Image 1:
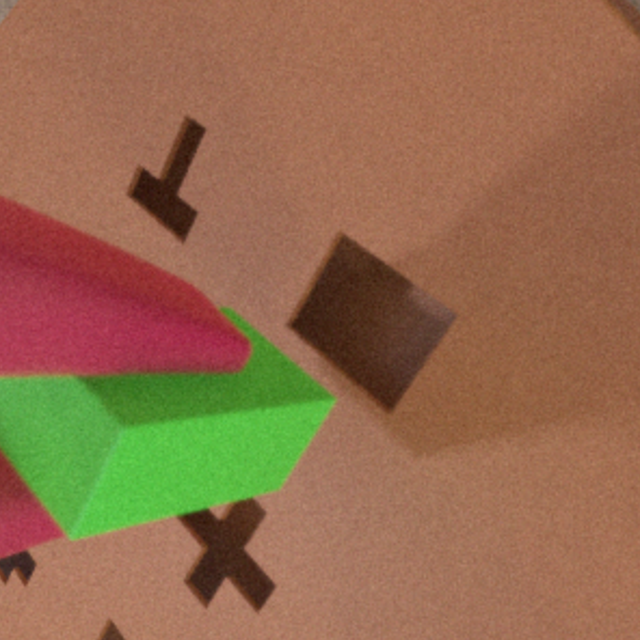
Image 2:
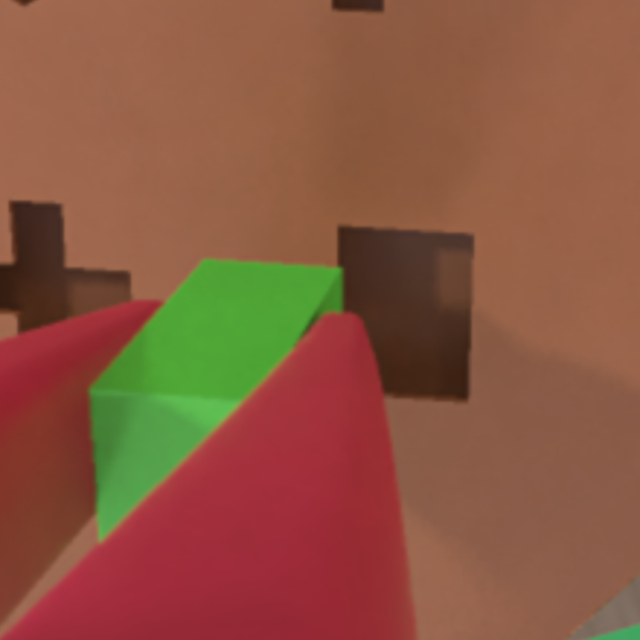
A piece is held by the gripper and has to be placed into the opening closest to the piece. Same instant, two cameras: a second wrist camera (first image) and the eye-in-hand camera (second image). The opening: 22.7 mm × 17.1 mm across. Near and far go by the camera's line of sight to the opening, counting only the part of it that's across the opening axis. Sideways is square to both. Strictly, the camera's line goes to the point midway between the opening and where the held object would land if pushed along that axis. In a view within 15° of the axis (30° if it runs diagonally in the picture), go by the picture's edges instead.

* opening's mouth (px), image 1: [363, 320]
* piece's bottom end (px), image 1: [255, 396]
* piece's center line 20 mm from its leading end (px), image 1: [154, 409]
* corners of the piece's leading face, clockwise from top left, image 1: [230, 306], [338, 398], [280, 489], [184, 394]
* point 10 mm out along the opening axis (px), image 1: [322, 320]
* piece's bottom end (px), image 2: [275, 349]
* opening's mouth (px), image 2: [404, 315]
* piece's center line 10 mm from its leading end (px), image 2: [253, 383]
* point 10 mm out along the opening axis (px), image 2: [391, 342]
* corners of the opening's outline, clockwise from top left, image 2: [337, 225], [474, 233], [468, 403], [337, 393]
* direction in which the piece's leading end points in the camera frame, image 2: [0.09, -0.34, 0.94]
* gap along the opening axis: 15.1 mm
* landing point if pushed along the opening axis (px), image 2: [303, 308]
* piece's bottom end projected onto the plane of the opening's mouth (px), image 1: [319, 391]
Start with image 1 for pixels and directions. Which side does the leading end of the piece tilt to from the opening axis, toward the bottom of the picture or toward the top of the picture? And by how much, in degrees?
1° up
